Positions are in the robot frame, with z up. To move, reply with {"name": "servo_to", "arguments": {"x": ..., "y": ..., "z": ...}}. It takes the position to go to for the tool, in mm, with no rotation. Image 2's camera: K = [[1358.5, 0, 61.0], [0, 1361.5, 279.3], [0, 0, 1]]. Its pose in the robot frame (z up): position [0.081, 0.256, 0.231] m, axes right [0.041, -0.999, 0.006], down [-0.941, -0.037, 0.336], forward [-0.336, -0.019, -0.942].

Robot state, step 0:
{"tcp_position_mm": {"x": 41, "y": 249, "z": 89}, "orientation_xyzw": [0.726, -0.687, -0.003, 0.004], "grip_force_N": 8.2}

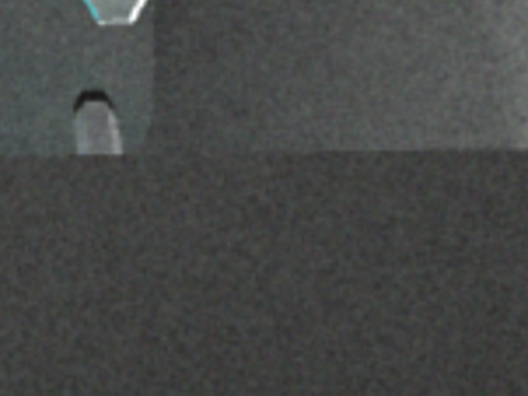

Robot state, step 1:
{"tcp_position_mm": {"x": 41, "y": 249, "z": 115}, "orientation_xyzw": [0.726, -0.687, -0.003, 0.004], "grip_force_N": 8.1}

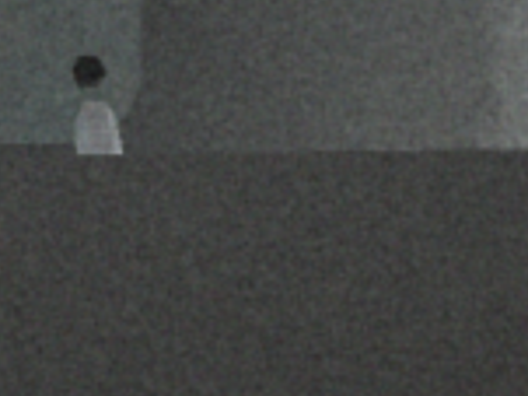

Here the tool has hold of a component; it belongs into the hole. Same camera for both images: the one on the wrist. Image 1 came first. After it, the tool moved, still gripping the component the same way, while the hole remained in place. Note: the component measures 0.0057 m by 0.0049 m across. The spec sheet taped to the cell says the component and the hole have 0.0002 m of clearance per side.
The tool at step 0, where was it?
{"x": 41, "y": 249, "z": 89}
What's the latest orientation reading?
[0.726, -0.687, -0.003, 0.004]
